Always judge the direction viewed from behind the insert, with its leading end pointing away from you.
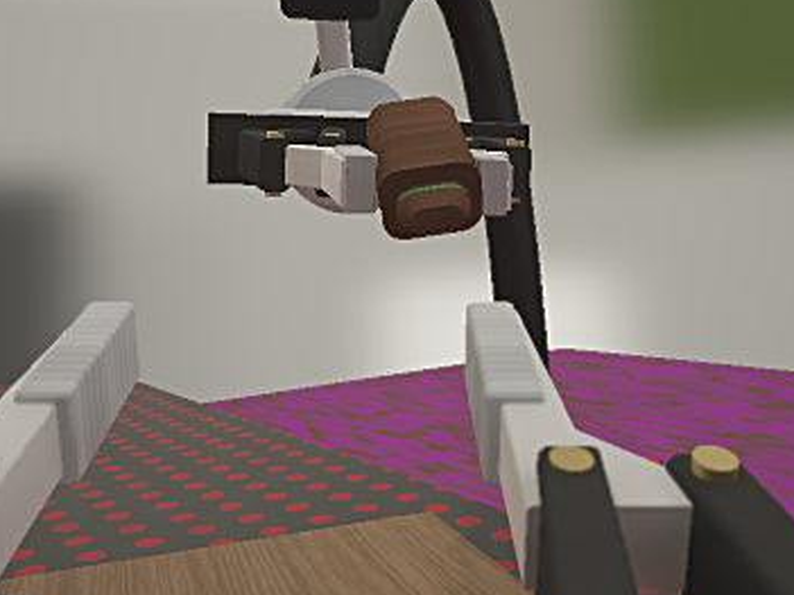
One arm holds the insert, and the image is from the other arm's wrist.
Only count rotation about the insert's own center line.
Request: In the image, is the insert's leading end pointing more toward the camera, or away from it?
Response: toward
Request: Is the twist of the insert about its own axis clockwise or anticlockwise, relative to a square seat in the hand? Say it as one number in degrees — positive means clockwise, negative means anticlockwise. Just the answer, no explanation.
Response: 11
